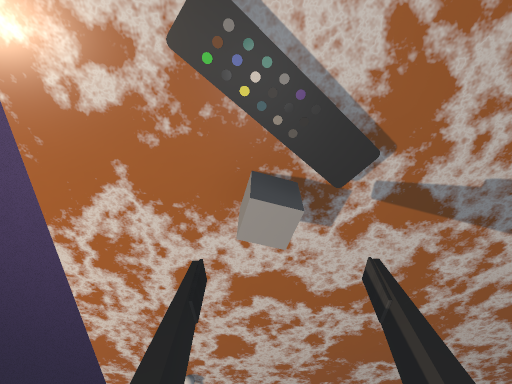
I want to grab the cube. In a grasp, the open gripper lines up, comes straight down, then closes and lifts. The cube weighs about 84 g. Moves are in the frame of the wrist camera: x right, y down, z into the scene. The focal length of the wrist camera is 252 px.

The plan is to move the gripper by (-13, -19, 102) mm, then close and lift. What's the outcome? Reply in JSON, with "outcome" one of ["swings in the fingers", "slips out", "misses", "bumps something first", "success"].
{"outcome": "success"}

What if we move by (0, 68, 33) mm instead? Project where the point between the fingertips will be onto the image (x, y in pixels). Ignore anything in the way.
(278, 357)

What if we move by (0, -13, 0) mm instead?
(284, 243)
